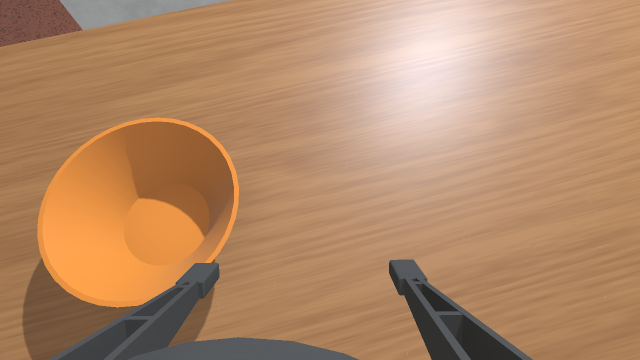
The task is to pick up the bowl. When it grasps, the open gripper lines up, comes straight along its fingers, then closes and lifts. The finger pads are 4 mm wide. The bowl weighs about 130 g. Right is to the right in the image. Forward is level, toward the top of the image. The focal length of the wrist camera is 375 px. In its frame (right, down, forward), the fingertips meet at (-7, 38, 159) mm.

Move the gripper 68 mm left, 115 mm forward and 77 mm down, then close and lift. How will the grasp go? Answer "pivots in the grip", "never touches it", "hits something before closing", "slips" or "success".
never touches it

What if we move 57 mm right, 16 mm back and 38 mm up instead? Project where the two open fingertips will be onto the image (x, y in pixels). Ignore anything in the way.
(363, 300) and (596, 296)

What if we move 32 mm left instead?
(145, 270) and (313, 267)
